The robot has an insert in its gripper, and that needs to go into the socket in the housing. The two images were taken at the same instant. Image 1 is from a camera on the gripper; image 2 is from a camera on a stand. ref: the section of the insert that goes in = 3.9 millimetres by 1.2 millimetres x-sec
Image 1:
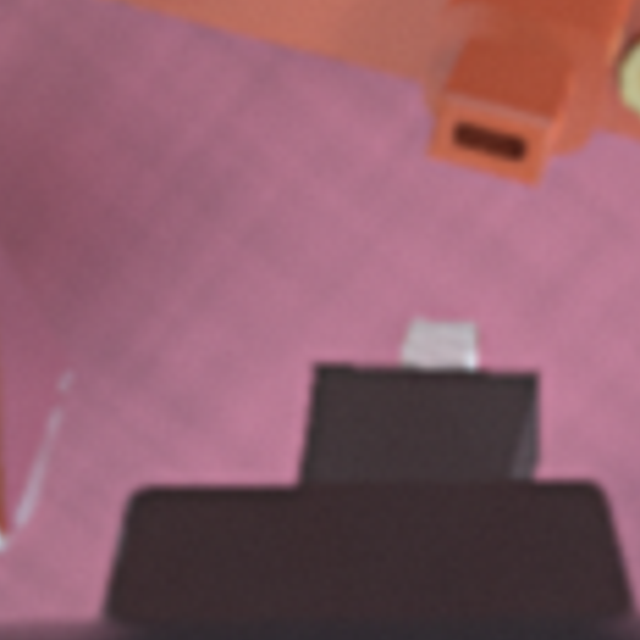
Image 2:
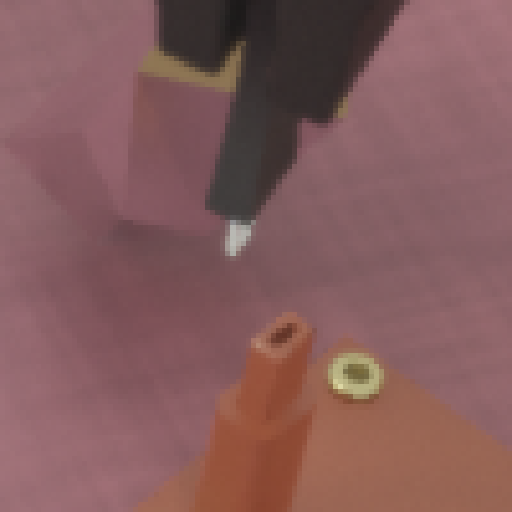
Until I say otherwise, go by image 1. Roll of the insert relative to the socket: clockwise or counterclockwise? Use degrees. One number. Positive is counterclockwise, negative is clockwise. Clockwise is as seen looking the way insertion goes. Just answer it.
12.9
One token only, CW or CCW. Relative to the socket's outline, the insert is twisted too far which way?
CCW
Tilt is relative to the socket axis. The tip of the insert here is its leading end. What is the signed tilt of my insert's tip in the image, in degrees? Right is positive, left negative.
-3.5°
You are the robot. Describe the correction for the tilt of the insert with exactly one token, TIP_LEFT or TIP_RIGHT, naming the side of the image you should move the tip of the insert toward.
TIP_RIGHT
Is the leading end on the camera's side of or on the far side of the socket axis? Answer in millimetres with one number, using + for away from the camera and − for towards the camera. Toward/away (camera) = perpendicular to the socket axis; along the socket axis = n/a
8
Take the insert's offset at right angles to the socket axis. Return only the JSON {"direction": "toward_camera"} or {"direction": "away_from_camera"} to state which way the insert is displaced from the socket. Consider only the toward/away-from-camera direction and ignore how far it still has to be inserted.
{"direction": "away_from_camera"}
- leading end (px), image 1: [444, 331]
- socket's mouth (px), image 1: [489, 141]
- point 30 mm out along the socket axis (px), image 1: [396, 373]
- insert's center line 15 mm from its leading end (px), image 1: [416, 460]
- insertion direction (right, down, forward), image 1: [0.22, -0.46, 0.86]
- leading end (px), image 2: [238, 242]
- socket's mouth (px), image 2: [284, 334]
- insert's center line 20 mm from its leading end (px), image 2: [263, 120]
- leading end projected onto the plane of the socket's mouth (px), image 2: [225, 297]
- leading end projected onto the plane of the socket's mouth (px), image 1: [467, 269]
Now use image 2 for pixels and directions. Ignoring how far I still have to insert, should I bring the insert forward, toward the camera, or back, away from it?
I should bring it forward.
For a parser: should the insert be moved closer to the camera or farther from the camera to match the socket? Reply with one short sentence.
It should be moved closer to the camera.
